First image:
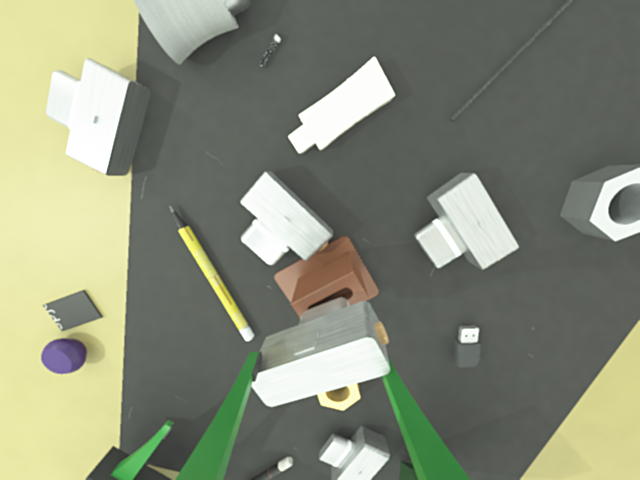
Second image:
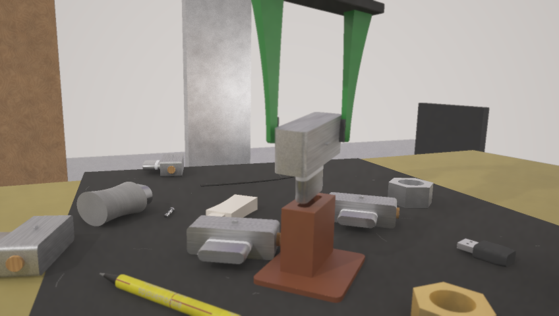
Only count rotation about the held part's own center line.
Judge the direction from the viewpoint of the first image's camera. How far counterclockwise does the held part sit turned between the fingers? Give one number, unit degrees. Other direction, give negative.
27
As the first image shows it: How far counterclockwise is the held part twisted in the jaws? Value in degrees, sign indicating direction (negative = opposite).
27
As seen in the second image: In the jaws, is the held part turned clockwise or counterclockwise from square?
Counterclockwise
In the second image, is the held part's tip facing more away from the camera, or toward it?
Away
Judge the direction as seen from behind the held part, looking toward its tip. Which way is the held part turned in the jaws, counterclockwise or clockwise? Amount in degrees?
27 deg counterclockwise
